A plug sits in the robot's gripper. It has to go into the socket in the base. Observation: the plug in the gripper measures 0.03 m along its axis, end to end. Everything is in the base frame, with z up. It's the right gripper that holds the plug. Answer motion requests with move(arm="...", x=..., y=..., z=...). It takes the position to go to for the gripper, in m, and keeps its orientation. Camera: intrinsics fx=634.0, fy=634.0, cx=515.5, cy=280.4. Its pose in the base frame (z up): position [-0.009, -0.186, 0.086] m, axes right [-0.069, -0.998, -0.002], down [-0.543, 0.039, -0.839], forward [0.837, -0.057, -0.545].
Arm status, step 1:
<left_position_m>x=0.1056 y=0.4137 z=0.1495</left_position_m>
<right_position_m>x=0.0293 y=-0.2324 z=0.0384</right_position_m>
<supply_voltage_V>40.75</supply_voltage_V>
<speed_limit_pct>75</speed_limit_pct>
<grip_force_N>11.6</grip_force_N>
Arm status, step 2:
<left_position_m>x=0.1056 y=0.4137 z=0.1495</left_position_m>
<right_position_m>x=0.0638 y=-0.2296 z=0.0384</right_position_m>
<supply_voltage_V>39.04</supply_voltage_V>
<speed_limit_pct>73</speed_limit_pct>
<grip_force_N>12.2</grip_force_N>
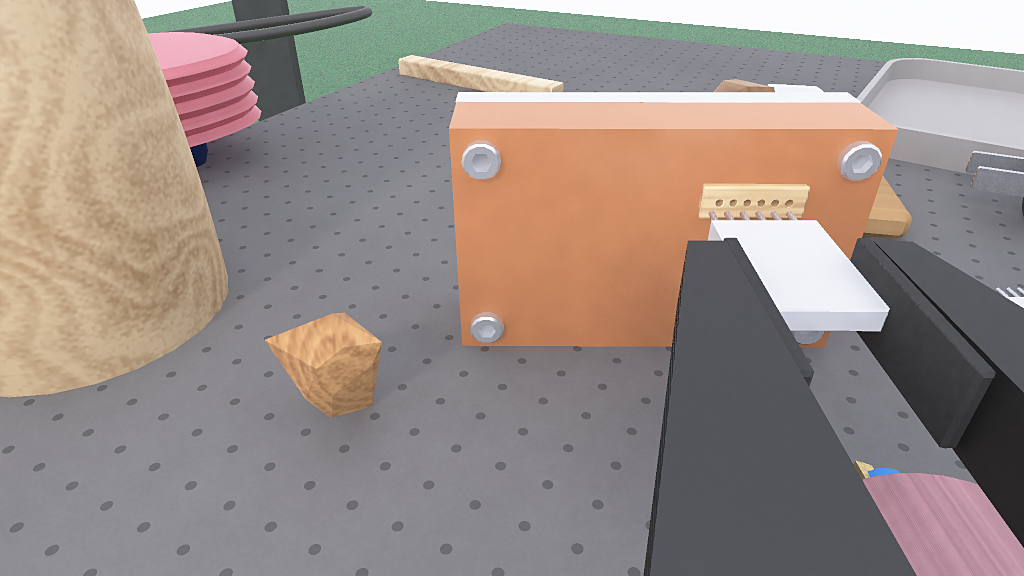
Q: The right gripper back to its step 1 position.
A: move(arm="right", x=0.0293, y=-0.2324, z=0.0384)
